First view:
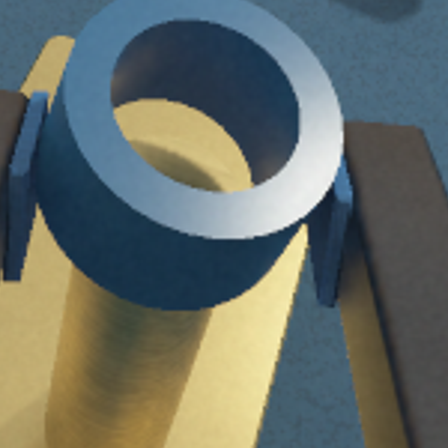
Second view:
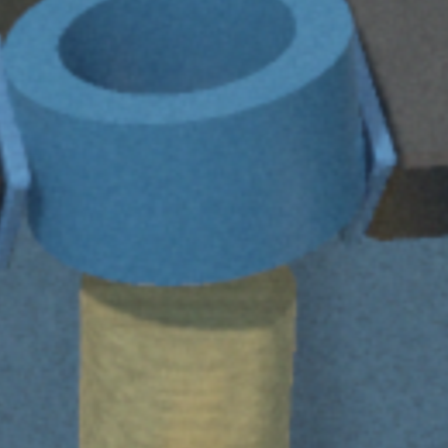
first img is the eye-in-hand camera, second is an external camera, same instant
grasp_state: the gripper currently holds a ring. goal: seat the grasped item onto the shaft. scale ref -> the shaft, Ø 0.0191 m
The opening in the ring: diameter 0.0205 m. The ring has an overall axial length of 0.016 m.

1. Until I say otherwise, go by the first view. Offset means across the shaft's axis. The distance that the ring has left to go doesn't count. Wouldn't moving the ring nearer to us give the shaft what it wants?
No
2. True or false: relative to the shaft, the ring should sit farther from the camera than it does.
True
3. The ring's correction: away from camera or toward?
Away from the camera.
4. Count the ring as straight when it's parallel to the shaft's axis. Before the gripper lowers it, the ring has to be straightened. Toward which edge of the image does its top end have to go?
Left
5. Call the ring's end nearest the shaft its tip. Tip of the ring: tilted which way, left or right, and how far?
7° to the left
